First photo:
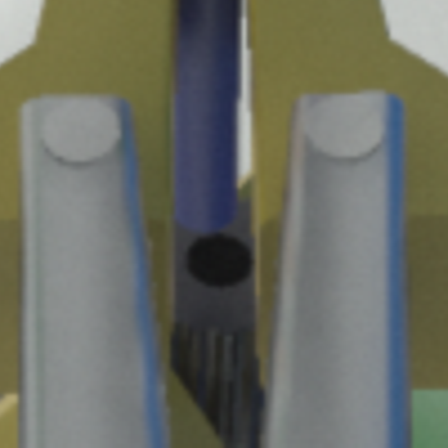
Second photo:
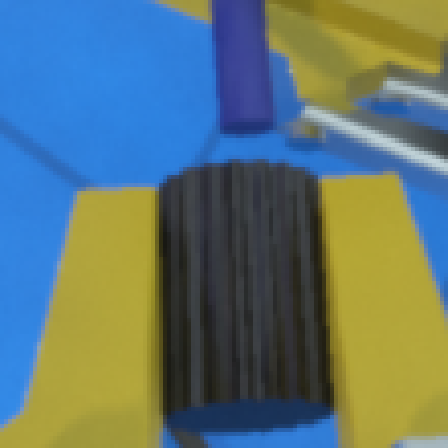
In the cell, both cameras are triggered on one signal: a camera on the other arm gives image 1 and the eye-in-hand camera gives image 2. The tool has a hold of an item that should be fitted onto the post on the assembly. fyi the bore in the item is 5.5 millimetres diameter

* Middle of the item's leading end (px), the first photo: (219, 260)
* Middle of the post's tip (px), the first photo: (204, 208)
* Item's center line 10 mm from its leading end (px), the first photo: (213, 365)
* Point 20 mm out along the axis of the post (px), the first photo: (199, 431)
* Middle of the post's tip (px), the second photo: (247, 128)
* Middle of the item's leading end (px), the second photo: (239, 186)
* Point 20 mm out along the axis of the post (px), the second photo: (266, 360)
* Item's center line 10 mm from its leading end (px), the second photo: (243, 300)
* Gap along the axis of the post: 5.0 mm
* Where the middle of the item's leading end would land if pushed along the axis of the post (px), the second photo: (234, 132)
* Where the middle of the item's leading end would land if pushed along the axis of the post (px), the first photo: (221, 204)

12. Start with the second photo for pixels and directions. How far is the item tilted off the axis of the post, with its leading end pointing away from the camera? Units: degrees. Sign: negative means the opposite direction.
3

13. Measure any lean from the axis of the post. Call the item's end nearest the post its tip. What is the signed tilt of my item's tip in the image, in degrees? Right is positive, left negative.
2°

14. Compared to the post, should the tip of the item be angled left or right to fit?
Left.
